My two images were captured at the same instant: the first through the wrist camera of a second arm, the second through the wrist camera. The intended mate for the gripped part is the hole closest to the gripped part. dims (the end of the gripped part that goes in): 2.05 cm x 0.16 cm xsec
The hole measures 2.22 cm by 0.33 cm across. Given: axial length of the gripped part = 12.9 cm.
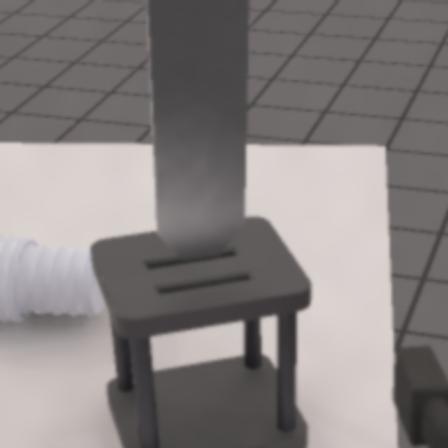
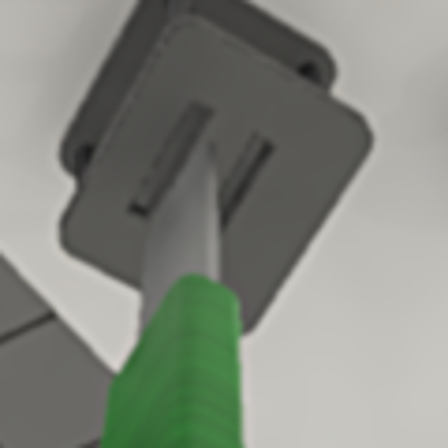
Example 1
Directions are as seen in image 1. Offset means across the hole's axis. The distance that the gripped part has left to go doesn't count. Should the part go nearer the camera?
Yes
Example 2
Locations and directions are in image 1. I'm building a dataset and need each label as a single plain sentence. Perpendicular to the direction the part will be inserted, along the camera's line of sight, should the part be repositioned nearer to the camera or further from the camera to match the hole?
It should be repositioned nearer to the camera.
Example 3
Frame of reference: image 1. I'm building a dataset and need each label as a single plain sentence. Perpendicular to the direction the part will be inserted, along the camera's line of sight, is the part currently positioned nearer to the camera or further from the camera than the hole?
It is positioned further from the camera.
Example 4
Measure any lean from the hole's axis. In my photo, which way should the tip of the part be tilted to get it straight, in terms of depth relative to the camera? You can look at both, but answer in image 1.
Toward the camera
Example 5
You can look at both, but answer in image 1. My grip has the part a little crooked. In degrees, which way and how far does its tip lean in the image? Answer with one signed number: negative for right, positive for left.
1.6°
